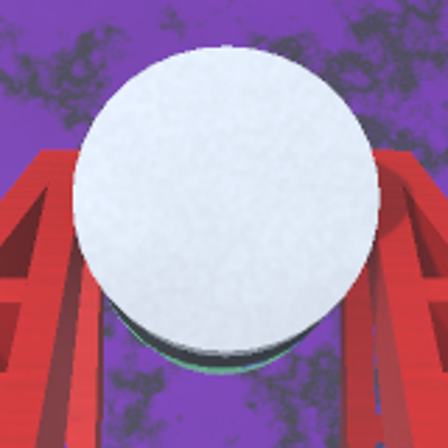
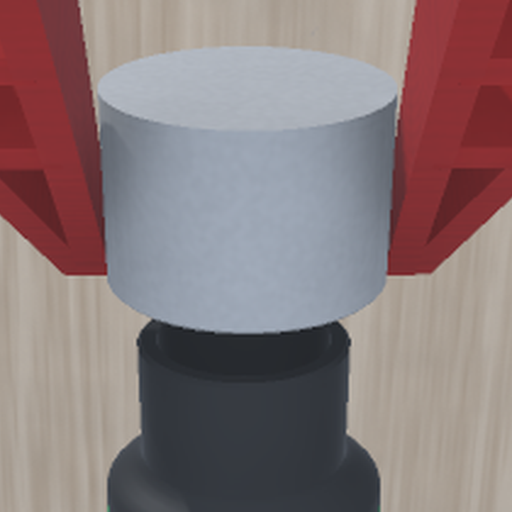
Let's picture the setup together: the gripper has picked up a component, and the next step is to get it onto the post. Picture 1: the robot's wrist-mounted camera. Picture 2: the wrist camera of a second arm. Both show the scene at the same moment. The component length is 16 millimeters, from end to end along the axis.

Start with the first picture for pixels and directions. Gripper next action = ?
It's lined up and straight, so guide it straight on.
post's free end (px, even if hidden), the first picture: (222, 223)
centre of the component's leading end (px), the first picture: (225, 219)
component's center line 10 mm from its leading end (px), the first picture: (226, 205)
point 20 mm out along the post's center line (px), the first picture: (222, 194)
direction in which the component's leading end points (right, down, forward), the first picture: [-0.04, 0.16, 0.99]
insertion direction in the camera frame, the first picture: [-0.03, 0.16, 0.99]
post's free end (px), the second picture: (243, 336)
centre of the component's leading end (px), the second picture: (246, 275)
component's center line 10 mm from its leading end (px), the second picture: (247, 157)
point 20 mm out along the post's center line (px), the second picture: (243, 100)
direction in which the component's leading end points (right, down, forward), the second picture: [0.00, 0.84, 0.53]
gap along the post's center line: 5.6 mm
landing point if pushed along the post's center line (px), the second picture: (246, 337)
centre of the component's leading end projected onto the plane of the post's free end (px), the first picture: (225, 226)
